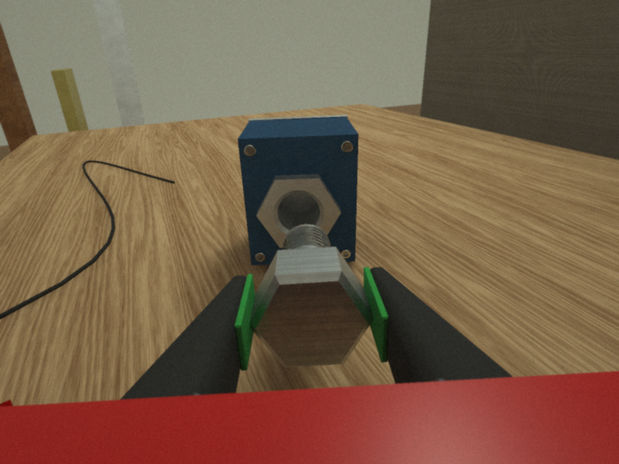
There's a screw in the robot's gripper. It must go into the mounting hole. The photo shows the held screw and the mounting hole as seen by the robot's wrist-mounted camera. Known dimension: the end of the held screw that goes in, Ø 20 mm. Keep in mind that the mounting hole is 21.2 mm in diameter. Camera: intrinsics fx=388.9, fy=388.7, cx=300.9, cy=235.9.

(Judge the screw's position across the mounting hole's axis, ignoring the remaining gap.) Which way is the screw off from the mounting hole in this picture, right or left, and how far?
Right, 3.2 mm
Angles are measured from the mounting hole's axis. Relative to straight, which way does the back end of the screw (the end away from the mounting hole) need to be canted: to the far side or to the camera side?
Far side
